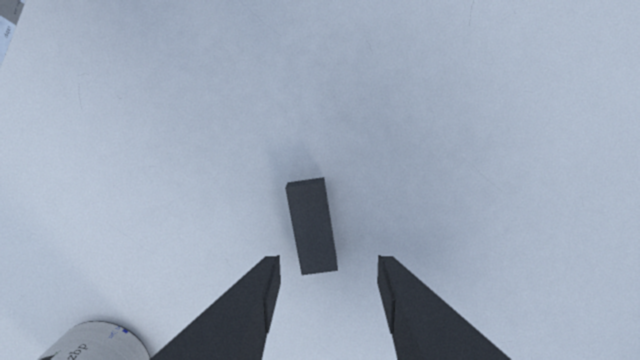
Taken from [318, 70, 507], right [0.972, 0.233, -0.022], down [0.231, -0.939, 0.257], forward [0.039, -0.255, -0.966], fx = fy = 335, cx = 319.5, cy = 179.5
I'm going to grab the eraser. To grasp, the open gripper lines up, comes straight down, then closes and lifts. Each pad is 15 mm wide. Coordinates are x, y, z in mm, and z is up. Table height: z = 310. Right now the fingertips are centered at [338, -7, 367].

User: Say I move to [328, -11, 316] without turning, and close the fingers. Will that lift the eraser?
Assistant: Yes

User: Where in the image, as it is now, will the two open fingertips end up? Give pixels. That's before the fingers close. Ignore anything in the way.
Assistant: [275, 227] and [348, 227]

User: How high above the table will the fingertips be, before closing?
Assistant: 6 mm

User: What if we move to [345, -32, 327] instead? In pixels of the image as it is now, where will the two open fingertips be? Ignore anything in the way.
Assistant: [293, 272] and [368, 272]

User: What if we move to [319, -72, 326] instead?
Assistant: [239, 318] and [310, 318]

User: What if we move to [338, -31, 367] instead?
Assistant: [270, 311] and [363, 311]
